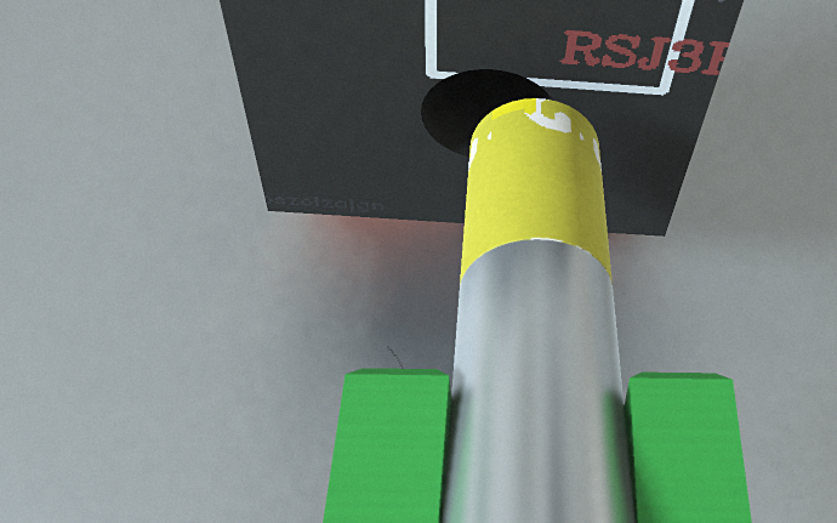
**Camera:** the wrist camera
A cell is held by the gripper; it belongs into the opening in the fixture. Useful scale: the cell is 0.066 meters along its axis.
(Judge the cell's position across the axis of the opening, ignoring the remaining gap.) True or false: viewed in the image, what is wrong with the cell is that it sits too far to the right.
True
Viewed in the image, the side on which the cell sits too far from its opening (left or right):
Right
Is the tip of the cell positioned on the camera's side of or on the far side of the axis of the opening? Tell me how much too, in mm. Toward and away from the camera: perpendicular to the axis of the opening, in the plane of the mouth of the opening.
camera's side, 5 mm
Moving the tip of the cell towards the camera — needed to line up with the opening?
no
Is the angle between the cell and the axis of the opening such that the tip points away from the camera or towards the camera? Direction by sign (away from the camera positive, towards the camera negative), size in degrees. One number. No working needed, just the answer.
12
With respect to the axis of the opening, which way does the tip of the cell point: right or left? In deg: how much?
left, 1 degree
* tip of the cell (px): (534, 149)
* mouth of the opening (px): (489, 117)
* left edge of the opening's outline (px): (421, 113)
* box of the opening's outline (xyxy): [421, 69, 557, 159]
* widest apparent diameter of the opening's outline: 137 px
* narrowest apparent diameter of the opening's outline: 90 px
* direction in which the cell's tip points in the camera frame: [-0.01, -0.63, 0.78]
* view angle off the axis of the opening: 49 degrees
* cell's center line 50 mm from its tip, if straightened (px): (525, 503)
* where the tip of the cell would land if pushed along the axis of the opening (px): (536, 99)
